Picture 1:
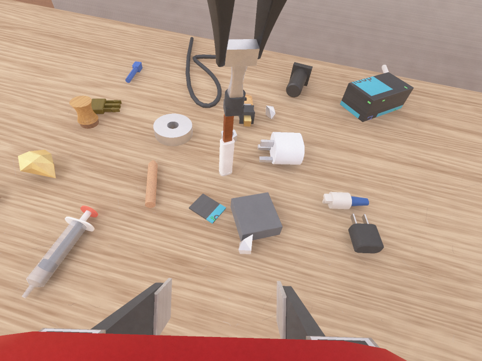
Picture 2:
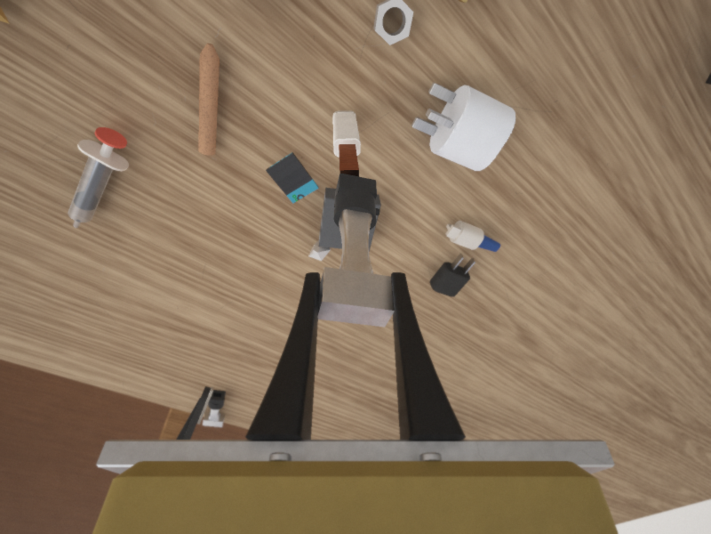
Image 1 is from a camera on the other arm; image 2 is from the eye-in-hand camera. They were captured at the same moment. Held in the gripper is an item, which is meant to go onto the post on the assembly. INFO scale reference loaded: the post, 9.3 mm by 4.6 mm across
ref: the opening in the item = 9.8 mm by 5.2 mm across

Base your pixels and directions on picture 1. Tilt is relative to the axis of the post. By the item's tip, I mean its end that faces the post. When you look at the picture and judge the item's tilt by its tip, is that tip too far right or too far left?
The tip is too far left.
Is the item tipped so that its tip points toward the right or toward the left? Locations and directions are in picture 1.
Its tip points toward the left.
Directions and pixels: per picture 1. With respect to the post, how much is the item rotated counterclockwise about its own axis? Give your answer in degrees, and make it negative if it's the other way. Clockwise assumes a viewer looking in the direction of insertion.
-13
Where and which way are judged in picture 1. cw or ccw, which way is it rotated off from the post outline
cw
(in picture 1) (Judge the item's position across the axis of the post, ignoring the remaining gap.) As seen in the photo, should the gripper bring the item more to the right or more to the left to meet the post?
It should bring it more to the left.
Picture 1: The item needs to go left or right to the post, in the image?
Left
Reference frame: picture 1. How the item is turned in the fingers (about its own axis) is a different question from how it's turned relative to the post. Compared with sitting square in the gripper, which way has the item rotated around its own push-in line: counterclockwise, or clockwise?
It has rotated clockwise, by 13 degrees.
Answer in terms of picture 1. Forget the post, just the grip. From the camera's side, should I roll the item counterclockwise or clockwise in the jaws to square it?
counterclockwise
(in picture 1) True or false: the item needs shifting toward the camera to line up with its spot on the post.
False
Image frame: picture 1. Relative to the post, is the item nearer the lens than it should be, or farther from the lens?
Nearer
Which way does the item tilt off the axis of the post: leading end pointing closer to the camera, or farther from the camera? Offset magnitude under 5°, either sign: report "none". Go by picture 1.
Farther
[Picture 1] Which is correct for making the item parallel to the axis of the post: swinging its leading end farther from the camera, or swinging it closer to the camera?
Closer
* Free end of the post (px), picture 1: [228, 114]
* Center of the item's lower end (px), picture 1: [233, 111]
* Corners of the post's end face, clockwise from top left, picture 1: [223, 114], [232, 112], [234, 115], [225, 117]
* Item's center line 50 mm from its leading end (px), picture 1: [238, 67]
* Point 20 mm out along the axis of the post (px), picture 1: [230, 96]
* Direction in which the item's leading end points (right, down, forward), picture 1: [-0.12, 0.48, 0.87]
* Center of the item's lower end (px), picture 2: [355, 187]
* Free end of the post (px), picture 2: [349, 174]
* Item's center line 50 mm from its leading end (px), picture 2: [355, 269]
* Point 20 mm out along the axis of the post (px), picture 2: [351, 194]
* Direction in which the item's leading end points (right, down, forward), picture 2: [0.00, -0.78, 0.63]
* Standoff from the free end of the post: 6.1 mm
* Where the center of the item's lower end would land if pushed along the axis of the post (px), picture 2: [354, 181]
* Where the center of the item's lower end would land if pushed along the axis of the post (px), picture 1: [232, 116]
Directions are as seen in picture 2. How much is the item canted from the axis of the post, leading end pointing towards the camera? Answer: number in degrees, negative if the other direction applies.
11
